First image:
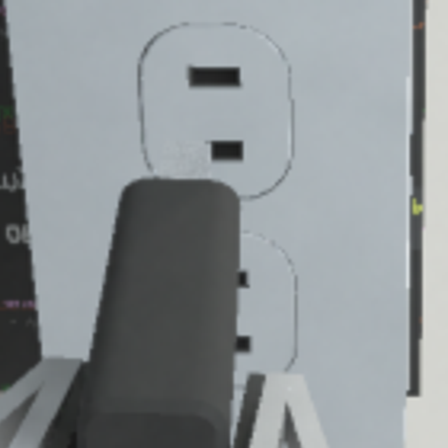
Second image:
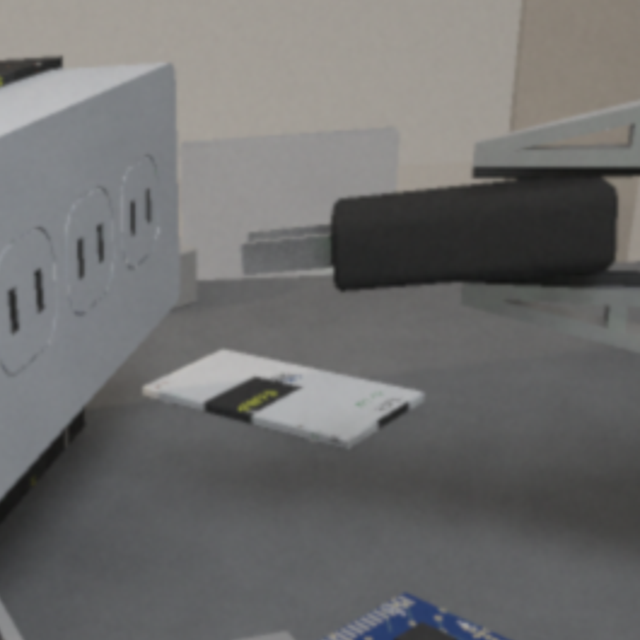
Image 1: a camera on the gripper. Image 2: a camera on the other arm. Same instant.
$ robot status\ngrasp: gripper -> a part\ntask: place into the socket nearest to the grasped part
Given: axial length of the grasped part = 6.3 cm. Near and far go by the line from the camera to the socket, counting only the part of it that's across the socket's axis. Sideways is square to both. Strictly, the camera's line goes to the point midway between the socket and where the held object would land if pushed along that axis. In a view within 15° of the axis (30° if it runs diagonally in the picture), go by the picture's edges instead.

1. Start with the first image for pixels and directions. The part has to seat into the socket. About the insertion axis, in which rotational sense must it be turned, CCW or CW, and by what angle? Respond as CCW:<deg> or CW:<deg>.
CCW:4

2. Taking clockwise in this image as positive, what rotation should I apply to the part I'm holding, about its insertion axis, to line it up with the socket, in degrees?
-4°

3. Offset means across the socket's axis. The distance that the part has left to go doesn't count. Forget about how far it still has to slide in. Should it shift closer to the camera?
No

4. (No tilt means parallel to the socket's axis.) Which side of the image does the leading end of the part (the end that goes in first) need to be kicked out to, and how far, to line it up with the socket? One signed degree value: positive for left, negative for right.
-7°

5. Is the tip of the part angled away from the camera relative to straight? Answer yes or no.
no
